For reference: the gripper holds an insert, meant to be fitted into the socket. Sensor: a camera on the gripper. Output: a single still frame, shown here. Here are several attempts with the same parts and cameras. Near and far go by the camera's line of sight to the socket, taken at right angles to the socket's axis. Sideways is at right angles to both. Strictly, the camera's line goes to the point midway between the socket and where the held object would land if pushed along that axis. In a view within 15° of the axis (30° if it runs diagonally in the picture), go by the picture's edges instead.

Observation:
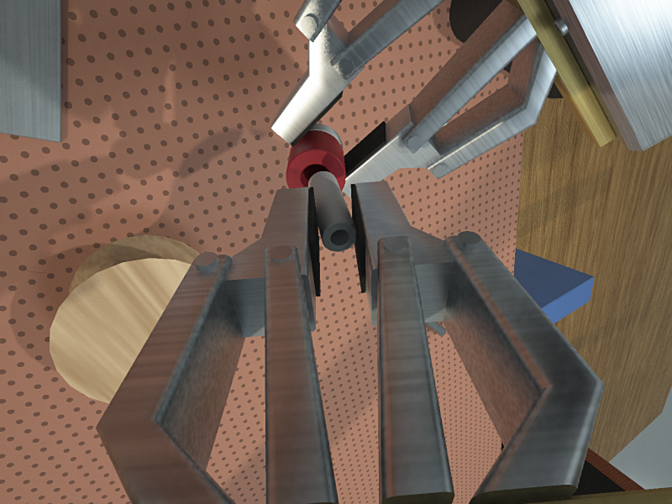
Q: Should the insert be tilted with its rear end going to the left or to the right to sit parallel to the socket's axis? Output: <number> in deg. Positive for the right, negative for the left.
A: -8
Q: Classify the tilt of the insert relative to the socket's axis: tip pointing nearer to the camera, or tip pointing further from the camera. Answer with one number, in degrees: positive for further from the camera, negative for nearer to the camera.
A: 1

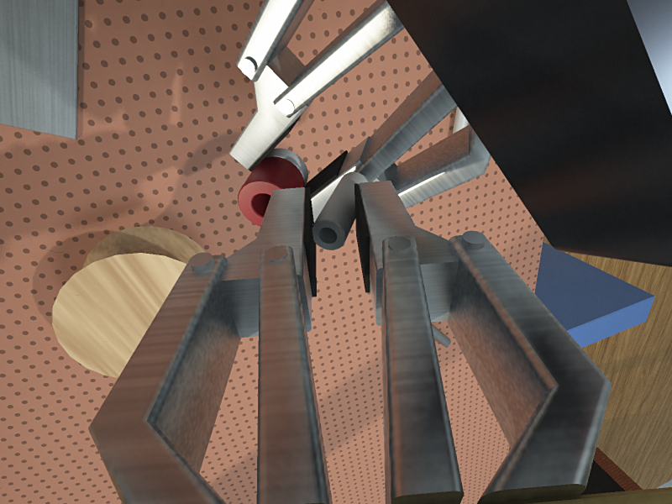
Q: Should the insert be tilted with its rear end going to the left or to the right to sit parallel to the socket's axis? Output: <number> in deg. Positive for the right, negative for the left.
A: 8
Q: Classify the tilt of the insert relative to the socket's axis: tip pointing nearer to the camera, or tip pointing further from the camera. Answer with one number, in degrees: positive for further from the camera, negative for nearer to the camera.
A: 2

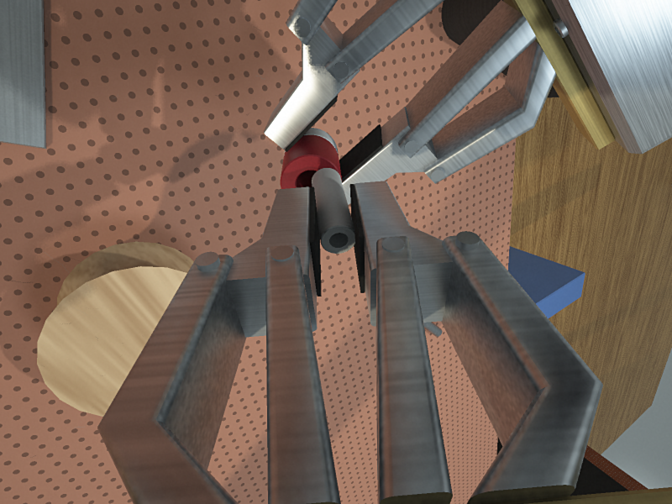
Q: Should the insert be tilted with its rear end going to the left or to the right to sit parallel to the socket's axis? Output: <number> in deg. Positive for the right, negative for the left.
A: -4
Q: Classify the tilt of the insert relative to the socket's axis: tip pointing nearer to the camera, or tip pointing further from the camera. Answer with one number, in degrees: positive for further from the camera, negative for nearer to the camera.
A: -3

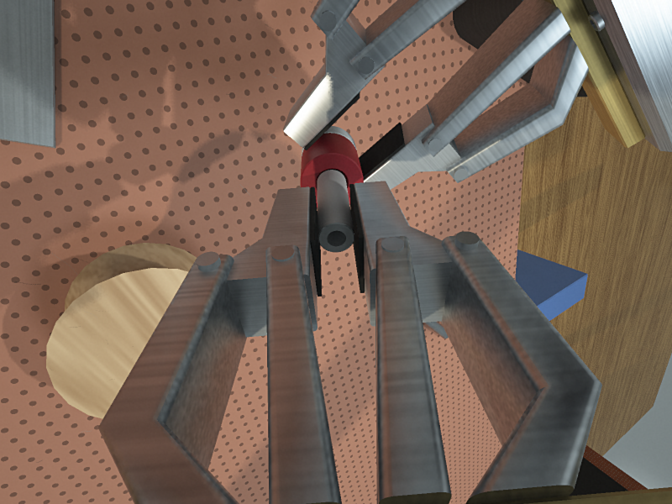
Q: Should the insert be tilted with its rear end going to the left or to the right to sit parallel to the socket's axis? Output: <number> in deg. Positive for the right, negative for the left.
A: 0
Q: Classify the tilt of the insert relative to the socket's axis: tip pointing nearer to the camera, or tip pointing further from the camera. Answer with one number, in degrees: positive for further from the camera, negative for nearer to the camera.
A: 0

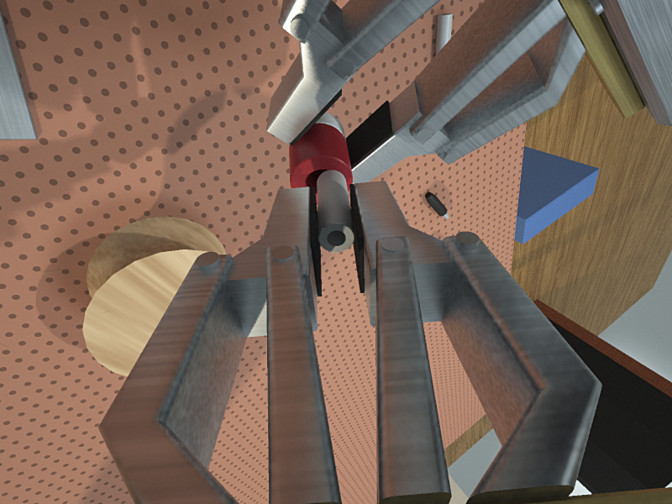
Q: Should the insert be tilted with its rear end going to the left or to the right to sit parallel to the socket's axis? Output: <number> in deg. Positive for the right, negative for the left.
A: 1
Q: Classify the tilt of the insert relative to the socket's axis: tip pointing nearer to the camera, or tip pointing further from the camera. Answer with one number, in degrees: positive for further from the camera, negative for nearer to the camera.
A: 14

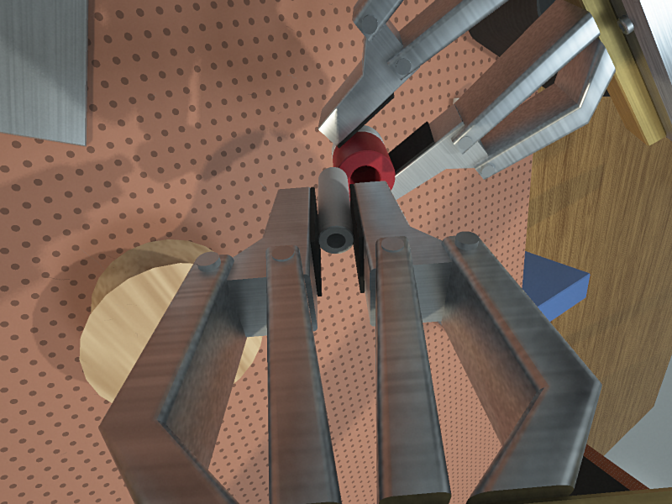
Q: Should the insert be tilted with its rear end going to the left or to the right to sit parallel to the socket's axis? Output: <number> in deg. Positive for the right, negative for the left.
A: 2
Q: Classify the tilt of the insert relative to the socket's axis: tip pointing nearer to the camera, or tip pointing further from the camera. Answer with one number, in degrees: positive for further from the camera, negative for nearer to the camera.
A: -3

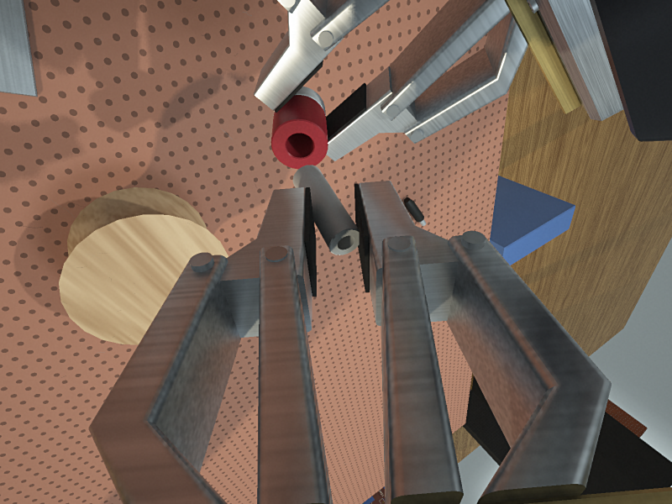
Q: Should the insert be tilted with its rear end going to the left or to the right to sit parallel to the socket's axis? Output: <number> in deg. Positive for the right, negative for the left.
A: -19
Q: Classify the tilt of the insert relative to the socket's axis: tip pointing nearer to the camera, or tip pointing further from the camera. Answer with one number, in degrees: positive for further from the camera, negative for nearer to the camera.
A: 3

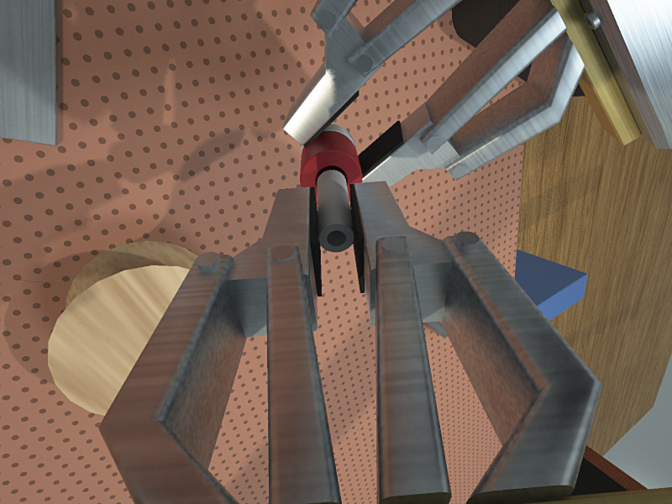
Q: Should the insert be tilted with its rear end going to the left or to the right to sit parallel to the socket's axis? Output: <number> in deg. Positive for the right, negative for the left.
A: 0
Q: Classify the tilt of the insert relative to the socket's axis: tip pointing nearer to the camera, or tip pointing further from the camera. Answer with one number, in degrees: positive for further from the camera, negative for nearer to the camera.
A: 0
